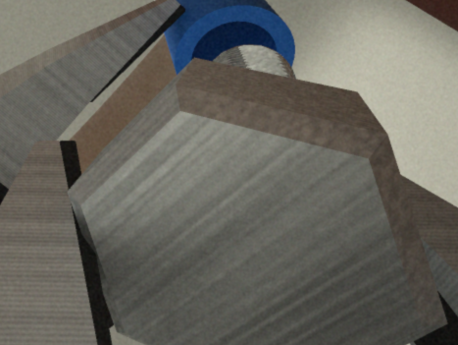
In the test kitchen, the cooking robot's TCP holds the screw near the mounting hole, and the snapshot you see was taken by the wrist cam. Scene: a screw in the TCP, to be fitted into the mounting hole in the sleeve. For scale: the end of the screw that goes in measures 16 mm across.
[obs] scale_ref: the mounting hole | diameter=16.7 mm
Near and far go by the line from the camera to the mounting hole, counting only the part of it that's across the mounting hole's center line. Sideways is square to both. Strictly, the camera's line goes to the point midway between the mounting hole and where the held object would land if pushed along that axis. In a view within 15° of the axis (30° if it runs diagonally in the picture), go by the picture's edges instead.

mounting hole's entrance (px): [233, 58]
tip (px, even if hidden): [249, 83]
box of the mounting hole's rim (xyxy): [191, 21, 276, 93]
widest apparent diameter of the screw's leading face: 84 px
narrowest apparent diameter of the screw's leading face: 74 px
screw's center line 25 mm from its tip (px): [245, 119]
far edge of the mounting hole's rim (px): [250, 88]
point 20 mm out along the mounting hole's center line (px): [259, 106]
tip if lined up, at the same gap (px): [247, 84]
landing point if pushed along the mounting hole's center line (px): [234, 58]
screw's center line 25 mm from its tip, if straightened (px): [292, 161]

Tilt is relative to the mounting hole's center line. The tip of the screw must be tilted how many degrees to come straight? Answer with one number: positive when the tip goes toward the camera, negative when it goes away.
+20.8°

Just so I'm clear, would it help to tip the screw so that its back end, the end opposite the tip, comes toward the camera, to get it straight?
No

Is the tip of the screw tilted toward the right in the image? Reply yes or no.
yes
